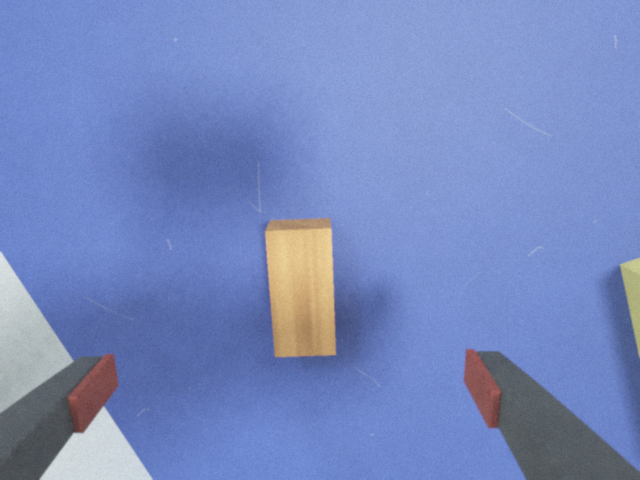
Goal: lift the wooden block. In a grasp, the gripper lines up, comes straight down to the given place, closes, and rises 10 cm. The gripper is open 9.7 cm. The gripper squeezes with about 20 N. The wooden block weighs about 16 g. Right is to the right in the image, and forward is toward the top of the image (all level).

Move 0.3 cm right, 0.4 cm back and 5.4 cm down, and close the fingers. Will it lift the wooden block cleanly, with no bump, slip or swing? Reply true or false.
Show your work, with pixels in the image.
Open fingertips: (182, 304) and (429, 300)
Their height above the table: 2.5 cm
Way in: clear.
Between the pads: nothing. They close 0.7 cm short of it.
Answer: false

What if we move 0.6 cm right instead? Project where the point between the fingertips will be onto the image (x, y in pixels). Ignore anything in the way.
(312, 367)

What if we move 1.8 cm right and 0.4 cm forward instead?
(353, 355)

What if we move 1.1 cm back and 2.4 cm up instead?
(284, 459)

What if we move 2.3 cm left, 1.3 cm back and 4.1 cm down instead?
(236, 339)

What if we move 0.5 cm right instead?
(306, 367)

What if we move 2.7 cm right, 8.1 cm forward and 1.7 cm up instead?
(415, 49)
